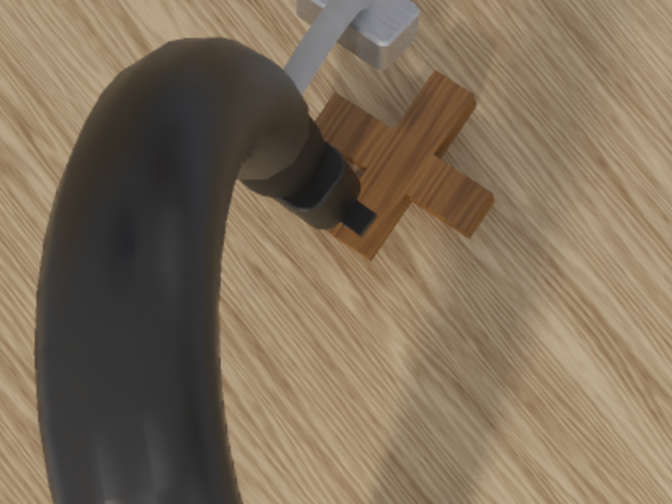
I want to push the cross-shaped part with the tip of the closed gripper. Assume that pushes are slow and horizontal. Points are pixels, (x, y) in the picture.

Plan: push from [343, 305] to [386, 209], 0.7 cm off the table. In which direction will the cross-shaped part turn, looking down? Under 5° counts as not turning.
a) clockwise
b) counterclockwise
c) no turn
c
